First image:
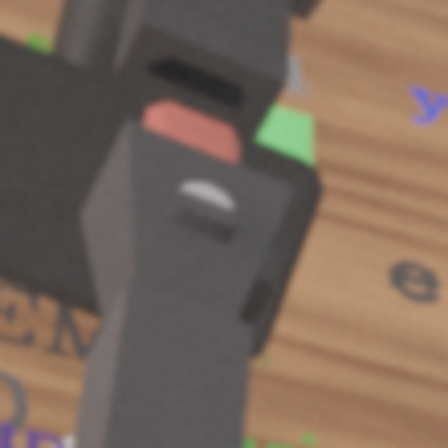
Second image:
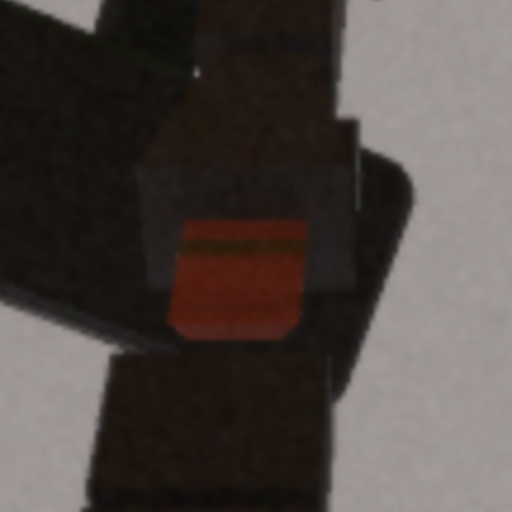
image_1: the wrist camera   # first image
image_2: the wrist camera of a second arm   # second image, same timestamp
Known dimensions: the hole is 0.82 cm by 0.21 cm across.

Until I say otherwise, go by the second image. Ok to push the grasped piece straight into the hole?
Yes. It's lined up and straight, so guide it straight in.
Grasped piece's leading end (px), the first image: (196, 121)
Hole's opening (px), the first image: (200, 82)
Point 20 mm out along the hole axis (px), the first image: (180, 241)
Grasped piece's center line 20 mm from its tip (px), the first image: (175, 290)
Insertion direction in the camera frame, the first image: [-0.01, -0.65, 0.76]
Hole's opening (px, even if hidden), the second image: (224, 393)
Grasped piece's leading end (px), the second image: (233, 332)
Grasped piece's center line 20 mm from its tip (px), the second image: (260, 131)
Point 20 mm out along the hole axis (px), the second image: (252, 180)
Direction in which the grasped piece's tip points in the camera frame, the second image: [0.00, 0.64, -0.77]
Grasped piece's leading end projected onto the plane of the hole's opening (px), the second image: (225, 397)
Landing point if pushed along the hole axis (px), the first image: (202, 79)
